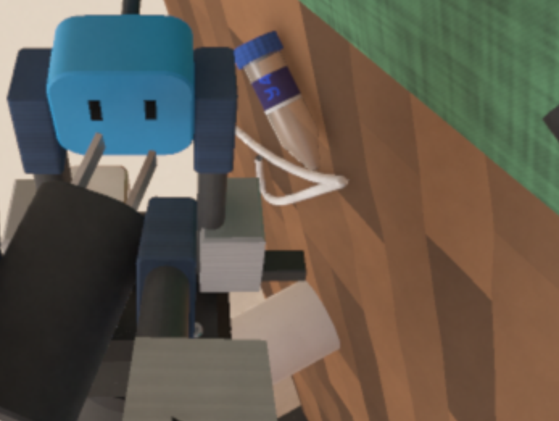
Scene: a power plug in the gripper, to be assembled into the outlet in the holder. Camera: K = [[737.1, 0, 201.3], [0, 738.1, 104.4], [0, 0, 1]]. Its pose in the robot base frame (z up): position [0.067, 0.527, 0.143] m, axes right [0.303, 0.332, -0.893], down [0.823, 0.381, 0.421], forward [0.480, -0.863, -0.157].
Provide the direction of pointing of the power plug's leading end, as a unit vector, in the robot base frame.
[-0.32, -0.62, -0.72]

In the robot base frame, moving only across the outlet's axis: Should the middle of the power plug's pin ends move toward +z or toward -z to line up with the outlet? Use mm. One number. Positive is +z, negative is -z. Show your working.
Move to the right ≈ -1.5 mm, along [0.40, 0.26, -0.88]
Move away from the viewer ≈ -0.7 mm, along [0.85, -0.47, 0.24]
z: -1.5 × -0.88 + -0.7 × 0.24 = 1.2 mm
Answer: 1.2

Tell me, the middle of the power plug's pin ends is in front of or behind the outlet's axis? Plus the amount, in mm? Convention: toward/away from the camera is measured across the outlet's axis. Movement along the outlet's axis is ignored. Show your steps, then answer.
Leading end at [127, 147], outlet at [123, 110]
Gap along the axis ≈ 9.8 mm
Pushed straight in, it lands at [129, 112]
Its miss has a component of 2.0 px away from the viewer
Scale that way ≈ 2.67 px/mm
Offset = 2.0 / 2.67 = 0.7 mm
Answer: behind, 0.7 mm

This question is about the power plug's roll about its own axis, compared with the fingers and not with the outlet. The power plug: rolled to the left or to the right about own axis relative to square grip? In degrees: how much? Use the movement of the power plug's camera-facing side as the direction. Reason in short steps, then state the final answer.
Across its leading end, its midline runs from [98, 138] to [157, 157]
Square in the fingers, that would run from [98, 137] to [157, 157]
So it's rolled about 1° to the left
Answer: left, 1°

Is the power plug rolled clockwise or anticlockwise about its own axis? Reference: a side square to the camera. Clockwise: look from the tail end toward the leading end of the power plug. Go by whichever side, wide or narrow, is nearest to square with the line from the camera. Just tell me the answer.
anticlockwise

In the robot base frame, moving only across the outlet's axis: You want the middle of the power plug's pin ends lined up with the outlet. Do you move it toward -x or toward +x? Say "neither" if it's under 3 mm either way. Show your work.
Move to the right ≈ -1.5 mm, along [0.40, 0.26, -0.88]
Move away from the viewer ≈ -0.7 mm, along [0.85, -0.47, 0.24]
x: -1.5 × 0.4 + -0.7 × 0.85 = -1.2 mm
Answer: neither

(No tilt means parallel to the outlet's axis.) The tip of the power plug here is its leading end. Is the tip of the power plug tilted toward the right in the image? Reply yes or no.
yes

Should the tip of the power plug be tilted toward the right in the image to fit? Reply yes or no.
no

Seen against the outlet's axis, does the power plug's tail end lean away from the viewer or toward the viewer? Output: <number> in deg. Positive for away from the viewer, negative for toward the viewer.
9

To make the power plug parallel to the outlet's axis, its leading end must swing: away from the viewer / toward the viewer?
away

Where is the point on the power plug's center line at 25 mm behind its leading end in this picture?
[80, 248]

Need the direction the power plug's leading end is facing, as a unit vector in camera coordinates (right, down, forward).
[0.34, -0.80, 0.49]

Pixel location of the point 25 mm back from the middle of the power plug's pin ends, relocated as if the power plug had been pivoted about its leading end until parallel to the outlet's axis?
[122, 248]

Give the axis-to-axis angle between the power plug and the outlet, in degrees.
22°
